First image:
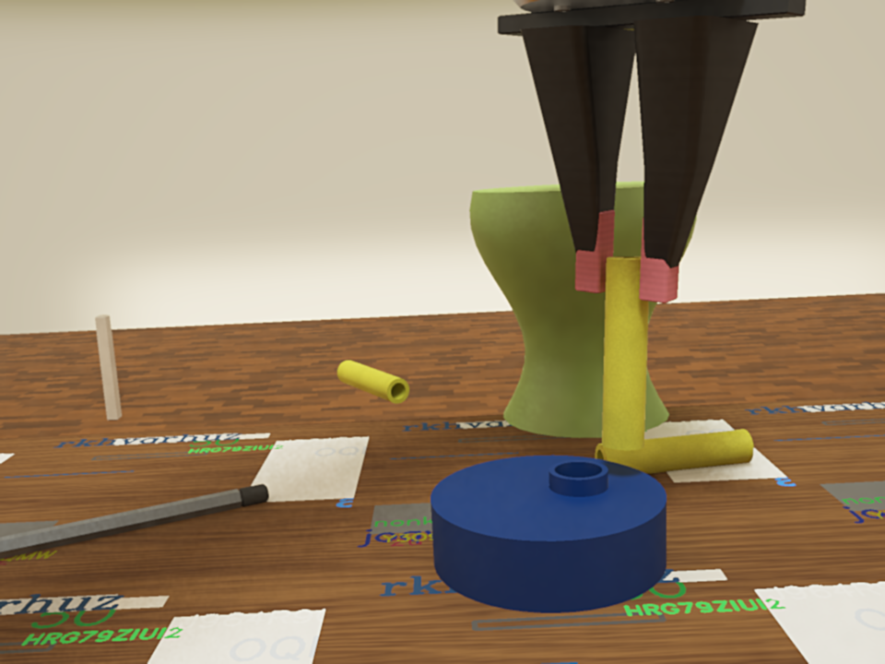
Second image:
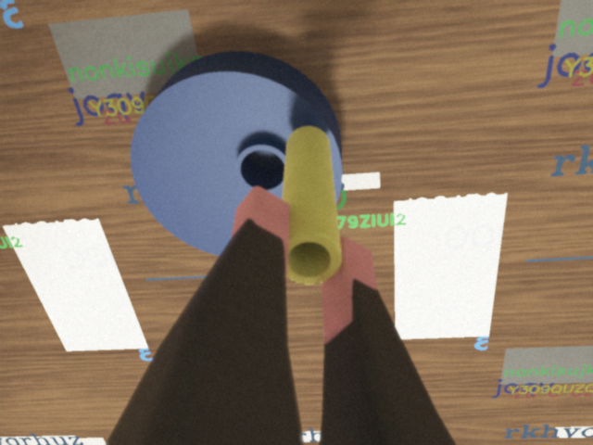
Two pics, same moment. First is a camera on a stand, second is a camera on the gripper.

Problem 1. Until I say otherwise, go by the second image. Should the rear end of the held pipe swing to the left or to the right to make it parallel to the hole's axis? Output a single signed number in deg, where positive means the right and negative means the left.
-2
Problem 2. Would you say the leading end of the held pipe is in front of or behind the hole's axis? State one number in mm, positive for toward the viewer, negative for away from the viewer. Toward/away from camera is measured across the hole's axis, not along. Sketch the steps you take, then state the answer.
The second image: leading end at (308, 147), hole at (263, 170)
The first image: leading end at (622, 445), hole at (578, 469)
Let g be the gap along the axis, d the offset away from the second image's camera, and s the offset to the right in the second image
s ≈ 13.3 mm
In the second image it looks -10.5 mm out along the axis: 0.5 g + 0.87 d - 0.07 s = -10.5
In the first image it looks 8.1 mm out along the axis: 0.94 g - 0.33 d - 0.04 s = 8.1
Solving: g = 4.4 mm, d = -13.5 mm
So: 13.5
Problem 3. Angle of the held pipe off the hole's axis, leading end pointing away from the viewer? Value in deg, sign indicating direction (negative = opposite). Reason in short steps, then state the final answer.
If it were straight, the held pipe would be seen about 26° from end-on
It's seen about 23° from end-on
Its rear end leans 26 - 23 = 3° toward the viewer, so its leading end points away from the viewer
So: 3
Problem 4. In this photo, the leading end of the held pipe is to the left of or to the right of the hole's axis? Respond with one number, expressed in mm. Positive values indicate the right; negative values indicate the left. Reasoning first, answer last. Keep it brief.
Leading end at (308, 147), hole at (263, 170)
Gap along the axis ≈ 4.4 mm
Pushed straight in, it lands at (308, 140)
Its miss has a component of 40.5 px to the right
Scale that way ≈ 3.05 px/mm
Offset = 40.5 / 3.05 = 13.3 mm
So: 13.3
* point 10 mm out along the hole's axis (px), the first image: (577, 439)
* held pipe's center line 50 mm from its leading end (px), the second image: (309, 230)
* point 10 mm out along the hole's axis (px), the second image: (259, 185)
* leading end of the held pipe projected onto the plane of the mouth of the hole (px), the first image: (623, 457)
